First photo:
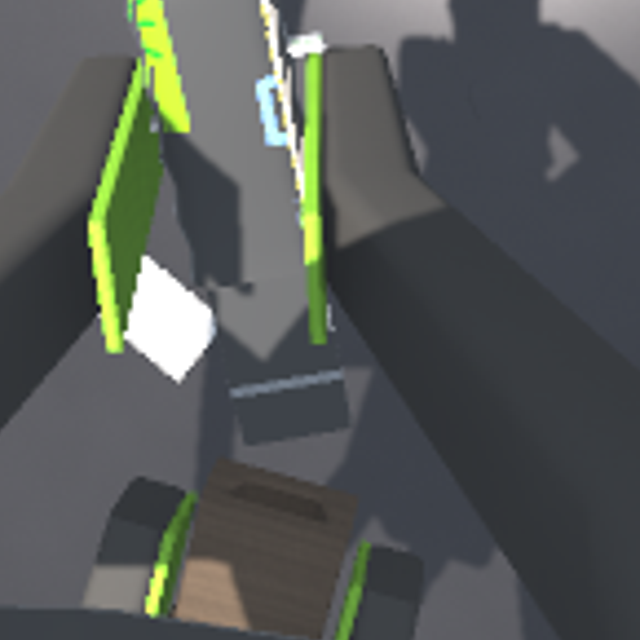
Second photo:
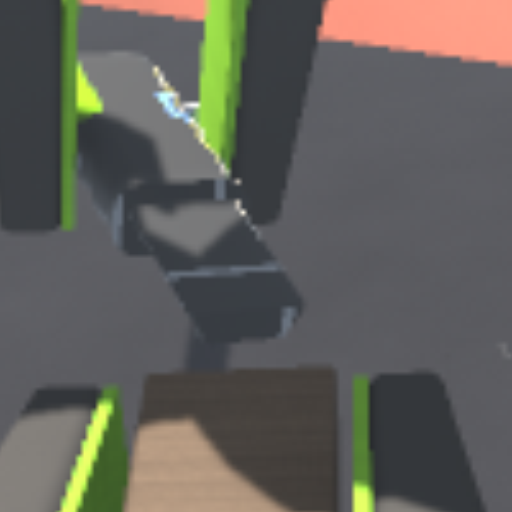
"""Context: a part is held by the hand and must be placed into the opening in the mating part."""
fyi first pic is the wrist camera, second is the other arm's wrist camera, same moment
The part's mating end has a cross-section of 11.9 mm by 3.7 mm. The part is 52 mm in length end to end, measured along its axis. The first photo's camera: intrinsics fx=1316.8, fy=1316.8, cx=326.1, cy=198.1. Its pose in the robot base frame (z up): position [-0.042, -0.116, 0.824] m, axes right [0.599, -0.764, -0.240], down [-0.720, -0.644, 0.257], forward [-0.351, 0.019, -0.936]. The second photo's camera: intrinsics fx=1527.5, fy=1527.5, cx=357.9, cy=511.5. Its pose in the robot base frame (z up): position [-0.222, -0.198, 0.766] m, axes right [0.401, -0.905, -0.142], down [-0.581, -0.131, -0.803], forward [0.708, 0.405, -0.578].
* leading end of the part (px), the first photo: (298, 428)
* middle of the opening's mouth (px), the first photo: (281, 497)
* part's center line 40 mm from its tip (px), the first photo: (222, 83)
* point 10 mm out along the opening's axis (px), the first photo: (299, 422)
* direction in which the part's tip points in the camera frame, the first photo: [0.17, 0.90, 0.39]
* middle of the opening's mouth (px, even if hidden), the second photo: (244, 410)
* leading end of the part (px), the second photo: (247, 325)
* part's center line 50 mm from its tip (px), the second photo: (101, 91)
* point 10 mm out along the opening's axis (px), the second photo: (248, 350)
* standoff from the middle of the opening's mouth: 10.7 mm
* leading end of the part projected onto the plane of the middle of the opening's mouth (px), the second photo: (242, 389)
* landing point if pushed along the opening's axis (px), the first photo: (278, 509)

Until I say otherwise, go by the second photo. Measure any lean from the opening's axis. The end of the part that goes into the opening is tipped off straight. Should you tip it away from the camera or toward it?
toward

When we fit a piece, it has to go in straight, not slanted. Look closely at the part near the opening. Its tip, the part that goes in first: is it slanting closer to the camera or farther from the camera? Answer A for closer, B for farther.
B

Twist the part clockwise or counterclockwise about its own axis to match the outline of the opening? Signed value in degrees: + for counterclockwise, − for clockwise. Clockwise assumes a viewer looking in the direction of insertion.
-12

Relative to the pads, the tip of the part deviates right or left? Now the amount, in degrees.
right, 8°

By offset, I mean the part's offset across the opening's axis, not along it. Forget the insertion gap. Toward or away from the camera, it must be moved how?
Away from the camera

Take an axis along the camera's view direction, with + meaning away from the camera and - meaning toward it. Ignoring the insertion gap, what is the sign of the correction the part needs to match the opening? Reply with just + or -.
+
